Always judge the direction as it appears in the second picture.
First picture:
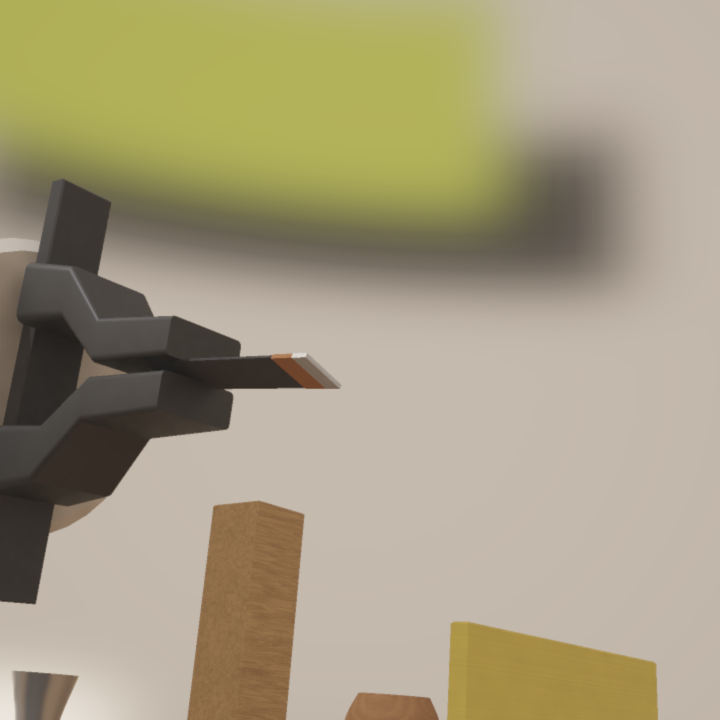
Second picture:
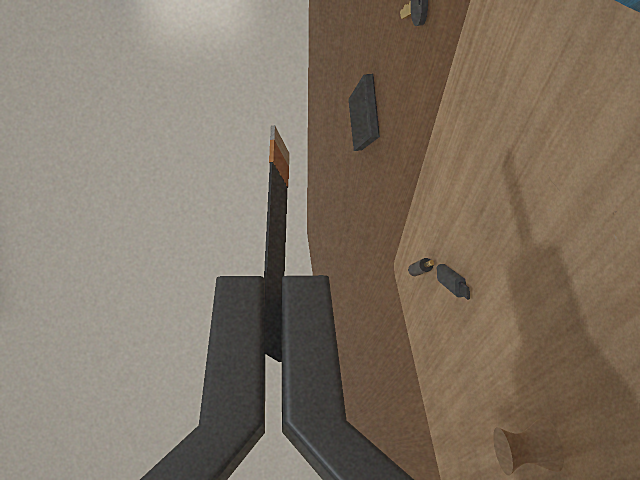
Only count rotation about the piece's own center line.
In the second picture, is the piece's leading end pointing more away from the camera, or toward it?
away

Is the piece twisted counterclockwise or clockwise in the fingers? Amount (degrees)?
17° counterclockwise
